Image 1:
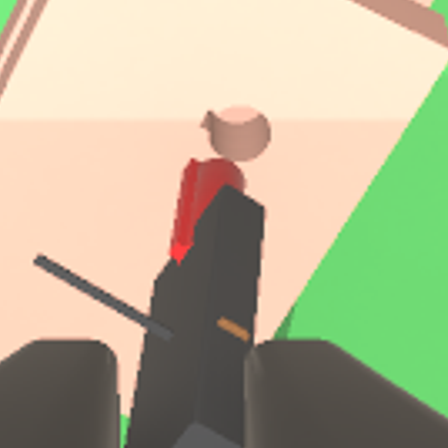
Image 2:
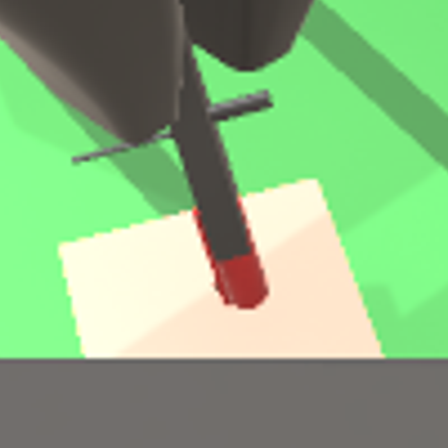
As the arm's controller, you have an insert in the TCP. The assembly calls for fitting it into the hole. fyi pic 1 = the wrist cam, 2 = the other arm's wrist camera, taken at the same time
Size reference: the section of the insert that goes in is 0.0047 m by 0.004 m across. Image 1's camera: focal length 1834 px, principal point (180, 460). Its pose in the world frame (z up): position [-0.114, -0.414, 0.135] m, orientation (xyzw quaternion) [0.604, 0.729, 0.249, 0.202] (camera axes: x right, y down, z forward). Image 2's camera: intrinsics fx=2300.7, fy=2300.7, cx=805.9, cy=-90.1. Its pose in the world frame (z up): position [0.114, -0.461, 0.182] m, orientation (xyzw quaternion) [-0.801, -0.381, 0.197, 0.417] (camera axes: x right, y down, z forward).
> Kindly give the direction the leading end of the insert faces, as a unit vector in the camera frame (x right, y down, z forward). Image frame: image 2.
[0.08, 0.79, 0.61]
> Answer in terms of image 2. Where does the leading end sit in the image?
(250, 296)
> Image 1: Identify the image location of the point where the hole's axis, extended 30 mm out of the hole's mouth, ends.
(255, 373)
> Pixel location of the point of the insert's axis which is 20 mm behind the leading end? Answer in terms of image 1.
(198, 322)
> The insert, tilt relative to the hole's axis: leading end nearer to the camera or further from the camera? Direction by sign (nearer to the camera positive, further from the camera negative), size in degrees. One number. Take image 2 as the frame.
-1
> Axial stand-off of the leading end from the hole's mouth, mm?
0.7 mm
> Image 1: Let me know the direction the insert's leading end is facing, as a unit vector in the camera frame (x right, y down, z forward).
[0.08, -0.58, 0.81]
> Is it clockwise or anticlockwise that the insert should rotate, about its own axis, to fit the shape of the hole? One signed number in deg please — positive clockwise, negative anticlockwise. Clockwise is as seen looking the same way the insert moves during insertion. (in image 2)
-5
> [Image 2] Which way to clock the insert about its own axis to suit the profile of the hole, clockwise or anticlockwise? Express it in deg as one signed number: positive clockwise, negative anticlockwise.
-5
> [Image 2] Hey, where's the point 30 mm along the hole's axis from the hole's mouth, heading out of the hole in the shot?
(198, 48)
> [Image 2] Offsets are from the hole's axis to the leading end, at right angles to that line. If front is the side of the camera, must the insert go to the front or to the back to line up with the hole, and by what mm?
To the back, 3.6 mm.
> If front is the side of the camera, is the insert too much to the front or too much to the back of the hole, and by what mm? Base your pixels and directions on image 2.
Too much to the front, 3.6 mm.
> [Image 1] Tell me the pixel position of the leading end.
(218, 179)
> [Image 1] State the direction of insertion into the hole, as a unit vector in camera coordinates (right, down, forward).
[-0.01, -0.61, 0.79]
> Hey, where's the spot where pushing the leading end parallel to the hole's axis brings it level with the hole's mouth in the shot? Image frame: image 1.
(218, 174)
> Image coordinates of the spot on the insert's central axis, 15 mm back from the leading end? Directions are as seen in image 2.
(215, 190)
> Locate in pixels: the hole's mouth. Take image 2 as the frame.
(242, 279)
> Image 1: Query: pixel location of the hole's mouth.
(239, 134)
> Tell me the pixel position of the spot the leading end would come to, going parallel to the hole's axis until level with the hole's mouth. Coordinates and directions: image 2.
(251, 302)
